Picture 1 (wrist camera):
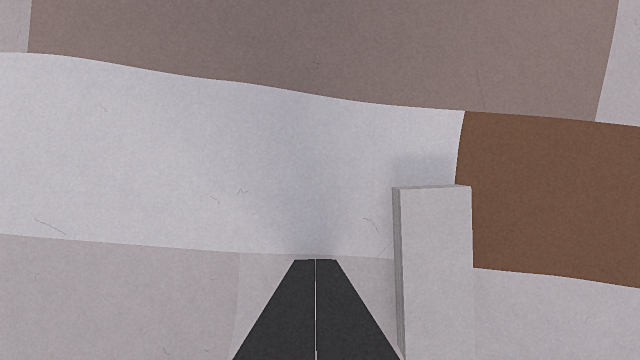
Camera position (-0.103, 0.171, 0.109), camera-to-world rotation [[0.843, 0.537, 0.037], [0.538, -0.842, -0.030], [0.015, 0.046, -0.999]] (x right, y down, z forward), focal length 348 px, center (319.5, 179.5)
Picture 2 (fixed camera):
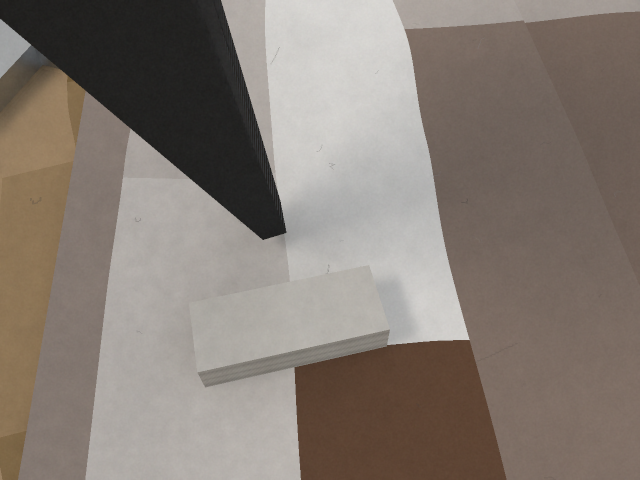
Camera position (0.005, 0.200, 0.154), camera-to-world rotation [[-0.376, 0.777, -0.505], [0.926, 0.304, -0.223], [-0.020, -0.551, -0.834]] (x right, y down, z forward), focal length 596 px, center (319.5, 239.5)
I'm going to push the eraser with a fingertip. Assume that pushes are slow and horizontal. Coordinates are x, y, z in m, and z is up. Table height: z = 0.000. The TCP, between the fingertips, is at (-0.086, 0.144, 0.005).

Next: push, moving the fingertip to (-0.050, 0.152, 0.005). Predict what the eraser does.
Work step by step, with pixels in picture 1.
The push goes from (315, 268) to (426, 307).
In picture 1, it goes mostly right.
The center of mass is at (431, 270).
The push's line passes below the center of mass.
Pushing right, below the center of mass, turns it counterclockwise.
Answer: It slides, and turns counterclockwise by about 30° (seen from above).
